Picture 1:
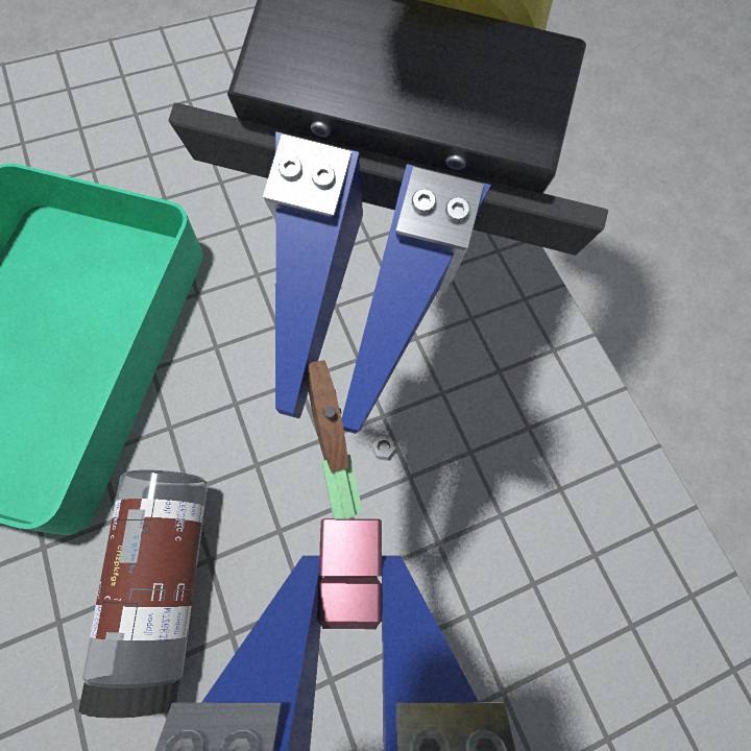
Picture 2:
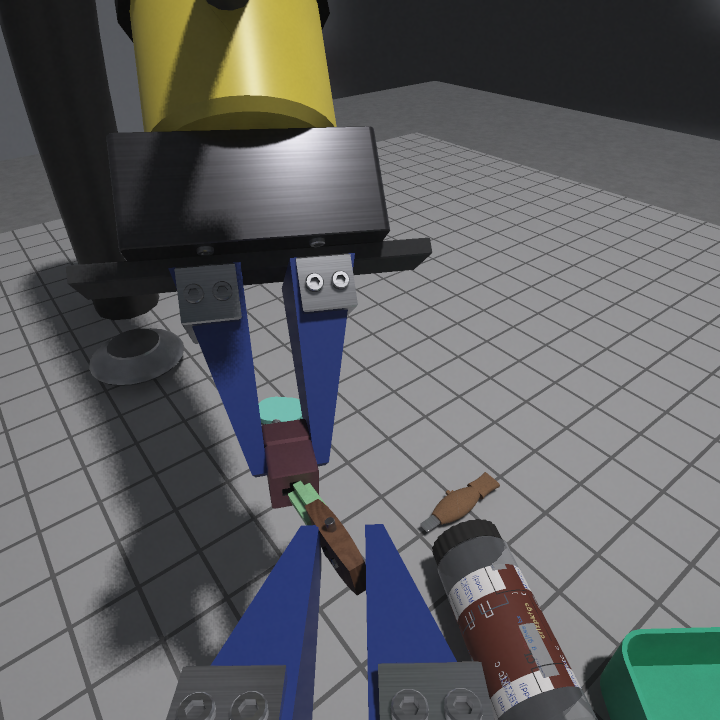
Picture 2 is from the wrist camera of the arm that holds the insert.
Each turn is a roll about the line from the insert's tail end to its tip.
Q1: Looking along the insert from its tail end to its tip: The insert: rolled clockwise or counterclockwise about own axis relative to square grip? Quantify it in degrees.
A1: counterclockwise, 12°
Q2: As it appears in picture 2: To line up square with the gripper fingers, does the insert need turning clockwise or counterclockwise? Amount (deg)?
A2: clockwise, 12°
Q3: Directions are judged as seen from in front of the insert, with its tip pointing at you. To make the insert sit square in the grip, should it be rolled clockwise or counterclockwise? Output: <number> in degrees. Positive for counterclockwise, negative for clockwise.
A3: 12
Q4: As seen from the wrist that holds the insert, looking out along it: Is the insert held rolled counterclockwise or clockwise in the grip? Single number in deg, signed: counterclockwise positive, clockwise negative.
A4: 12
